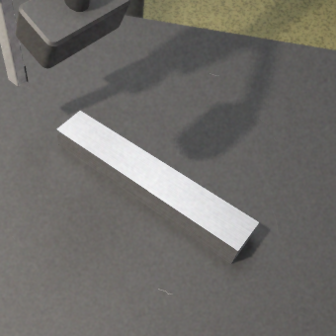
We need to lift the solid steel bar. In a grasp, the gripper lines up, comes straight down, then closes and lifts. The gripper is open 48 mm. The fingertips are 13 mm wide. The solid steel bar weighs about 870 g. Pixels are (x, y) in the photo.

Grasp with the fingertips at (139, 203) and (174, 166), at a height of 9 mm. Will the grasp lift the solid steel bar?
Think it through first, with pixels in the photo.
Way in: clear.
The fingers overlap it by 12 mm from their tips.
Width at the pads: 30 mm
Once gripped, the pads press on it head-on.
Weight: about 870 g
Center of mass: (148, 179), 8 mm horizontally from the middle of where it's gripped
The pads can hold that.
Answer: Yes.
